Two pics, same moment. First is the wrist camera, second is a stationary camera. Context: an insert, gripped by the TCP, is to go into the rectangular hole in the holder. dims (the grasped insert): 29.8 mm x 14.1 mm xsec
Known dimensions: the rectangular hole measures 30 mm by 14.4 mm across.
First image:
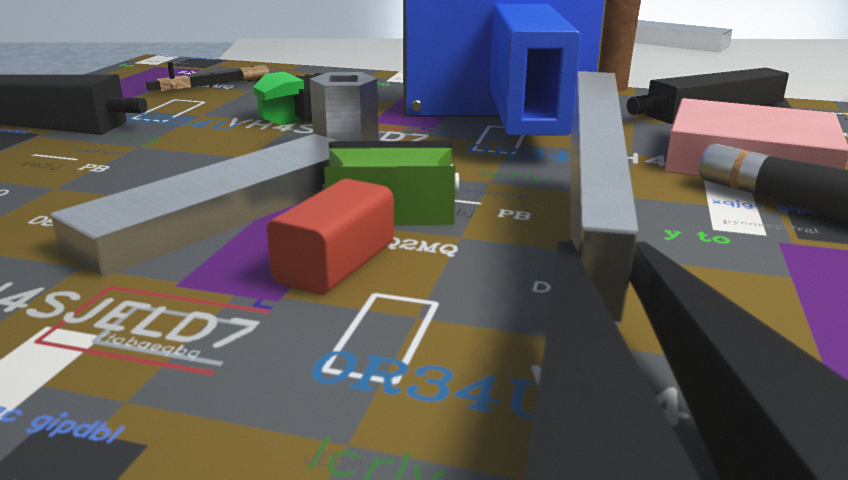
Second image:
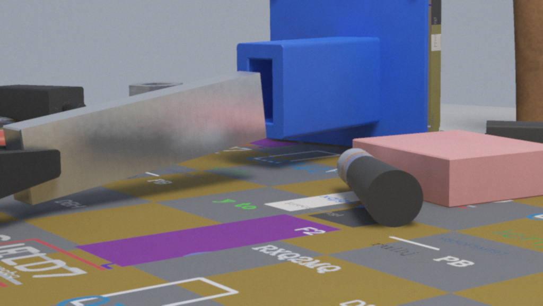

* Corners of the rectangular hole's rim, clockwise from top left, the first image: [527, 49], [561, 49], [556, 118], [523, 118]
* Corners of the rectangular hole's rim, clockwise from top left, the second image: [248, 59], [271, 59], [271, 123], [249, 121]
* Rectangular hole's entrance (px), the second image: [259, 91]
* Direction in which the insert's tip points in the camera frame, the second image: [0.75, -0.22, 0.62]
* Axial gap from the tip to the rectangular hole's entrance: 24 mm
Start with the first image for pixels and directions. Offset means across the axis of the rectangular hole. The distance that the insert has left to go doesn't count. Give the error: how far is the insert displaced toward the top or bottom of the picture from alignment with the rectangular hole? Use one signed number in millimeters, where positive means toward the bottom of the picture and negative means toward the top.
+3 mm
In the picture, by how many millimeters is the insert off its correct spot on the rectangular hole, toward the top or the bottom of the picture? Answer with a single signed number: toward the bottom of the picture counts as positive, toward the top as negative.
+3 mm
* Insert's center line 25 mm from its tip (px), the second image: [210, 115]
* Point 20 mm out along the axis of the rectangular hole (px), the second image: [232, 94]
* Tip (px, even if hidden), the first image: [591, 107]
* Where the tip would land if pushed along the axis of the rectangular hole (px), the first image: [580, 92]
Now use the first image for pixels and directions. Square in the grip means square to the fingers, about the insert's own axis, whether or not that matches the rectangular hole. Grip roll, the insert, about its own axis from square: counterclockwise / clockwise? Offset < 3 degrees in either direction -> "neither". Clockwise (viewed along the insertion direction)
neither
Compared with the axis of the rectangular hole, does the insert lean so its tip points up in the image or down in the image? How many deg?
7 degrees up
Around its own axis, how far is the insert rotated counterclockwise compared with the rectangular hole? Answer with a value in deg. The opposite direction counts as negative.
0
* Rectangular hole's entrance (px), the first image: [542, 84]
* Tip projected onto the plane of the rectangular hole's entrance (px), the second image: [287, 99]
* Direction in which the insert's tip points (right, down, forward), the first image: [0.16, -0.53, 0.83]
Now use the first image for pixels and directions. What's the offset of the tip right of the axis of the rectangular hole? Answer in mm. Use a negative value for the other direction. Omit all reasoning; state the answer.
17
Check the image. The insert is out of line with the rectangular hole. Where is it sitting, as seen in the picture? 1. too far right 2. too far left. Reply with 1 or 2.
1
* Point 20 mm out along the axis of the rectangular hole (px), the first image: [549, 96]
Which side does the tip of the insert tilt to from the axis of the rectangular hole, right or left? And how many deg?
10 degrees right
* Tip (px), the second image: [254, 104]
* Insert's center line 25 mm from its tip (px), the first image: [593, 132]
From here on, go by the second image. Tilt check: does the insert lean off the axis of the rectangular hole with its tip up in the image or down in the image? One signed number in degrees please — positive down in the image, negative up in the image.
-6
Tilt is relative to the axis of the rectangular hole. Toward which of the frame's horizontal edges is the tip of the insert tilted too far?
Toward the top edge
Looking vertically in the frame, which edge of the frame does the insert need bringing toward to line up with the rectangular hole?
The top edge
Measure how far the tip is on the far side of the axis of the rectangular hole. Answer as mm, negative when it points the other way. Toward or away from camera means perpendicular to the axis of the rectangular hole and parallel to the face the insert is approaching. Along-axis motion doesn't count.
-16
